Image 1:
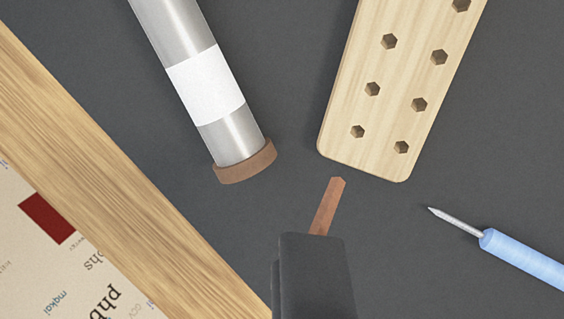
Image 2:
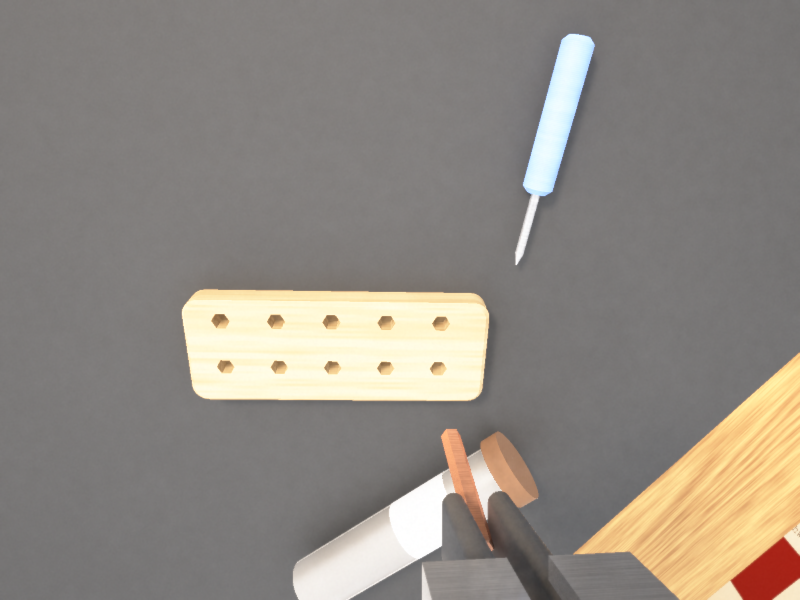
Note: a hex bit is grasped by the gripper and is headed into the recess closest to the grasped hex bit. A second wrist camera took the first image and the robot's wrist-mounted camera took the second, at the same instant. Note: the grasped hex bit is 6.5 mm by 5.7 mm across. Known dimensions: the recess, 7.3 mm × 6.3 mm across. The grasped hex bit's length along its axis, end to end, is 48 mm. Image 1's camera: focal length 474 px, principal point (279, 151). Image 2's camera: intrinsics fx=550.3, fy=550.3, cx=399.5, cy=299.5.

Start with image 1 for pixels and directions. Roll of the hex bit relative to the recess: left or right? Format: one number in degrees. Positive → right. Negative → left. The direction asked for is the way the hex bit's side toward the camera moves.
0

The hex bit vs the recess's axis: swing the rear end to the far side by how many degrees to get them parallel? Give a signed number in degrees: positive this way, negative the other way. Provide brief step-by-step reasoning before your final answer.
If it were straight, the hex bit would be seen about 33° from end-on
It's seen about 37° from end-on
Its rear end leans 37 - 33 = 4° to the far side, so its tip points to the near side
Final answer: -4
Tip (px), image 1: (337, 182)
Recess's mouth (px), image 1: (357, 131)
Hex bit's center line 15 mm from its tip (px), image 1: (328, 206)
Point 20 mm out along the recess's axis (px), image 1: (348, 151)
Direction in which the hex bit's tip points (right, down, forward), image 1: [0.32, -0.51, 0.80]
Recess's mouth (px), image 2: (438, 368)
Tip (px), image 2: (450, 435)
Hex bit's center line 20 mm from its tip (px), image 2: (461, 475)
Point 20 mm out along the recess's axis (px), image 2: (442, 396)
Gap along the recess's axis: 45.0 mm
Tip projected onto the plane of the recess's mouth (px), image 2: (438, 366)
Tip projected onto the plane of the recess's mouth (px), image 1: (359, 132)
